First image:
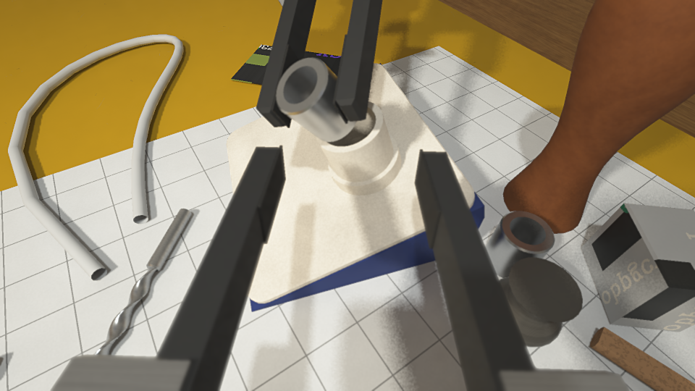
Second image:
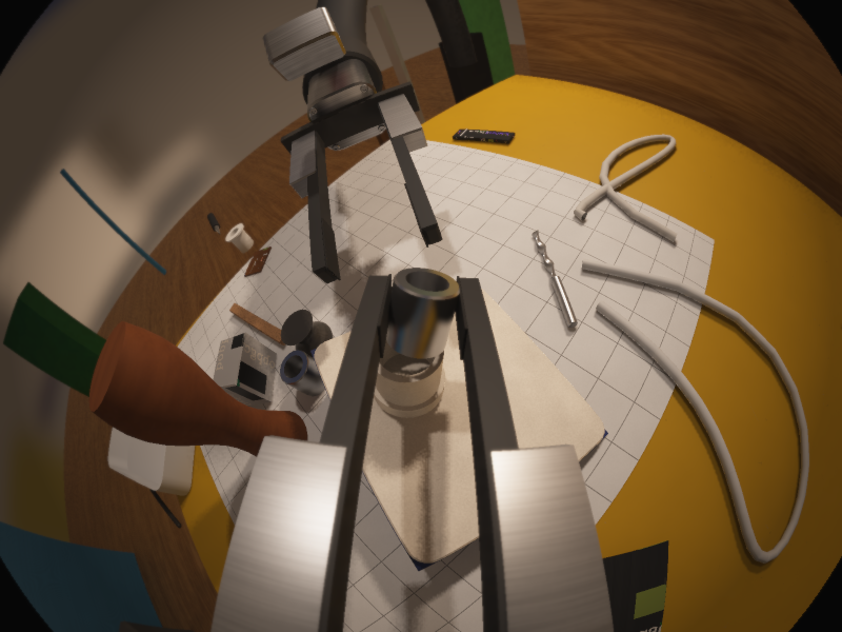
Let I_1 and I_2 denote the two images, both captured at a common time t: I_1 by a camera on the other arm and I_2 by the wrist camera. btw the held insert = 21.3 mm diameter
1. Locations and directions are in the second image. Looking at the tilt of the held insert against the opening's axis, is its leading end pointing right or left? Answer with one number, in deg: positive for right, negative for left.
-9.6
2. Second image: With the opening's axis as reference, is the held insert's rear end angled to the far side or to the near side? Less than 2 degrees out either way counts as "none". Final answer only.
Far side
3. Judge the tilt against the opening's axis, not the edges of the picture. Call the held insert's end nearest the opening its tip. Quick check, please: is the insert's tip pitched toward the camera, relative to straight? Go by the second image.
Yes
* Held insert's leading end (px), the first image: (335, 116)
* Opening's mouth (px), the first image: (348, 125)
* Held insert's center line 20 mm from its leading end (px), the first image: (304, 88)
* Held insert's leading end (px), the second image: (416, 338)
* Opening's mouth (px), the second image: (406, 349)
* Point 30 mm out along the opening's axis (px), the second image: (403, 288)
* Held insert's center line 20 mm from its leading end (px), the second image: (426, 288)
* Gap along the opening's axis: 0.006 m
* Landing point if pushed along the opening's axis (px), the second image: (416, 348)
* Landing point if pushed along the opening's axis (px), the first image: (340, 126)
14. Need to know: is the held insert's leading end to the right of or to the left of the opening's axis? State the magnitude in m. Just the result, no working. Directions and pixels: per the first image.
Left, 0.003 m
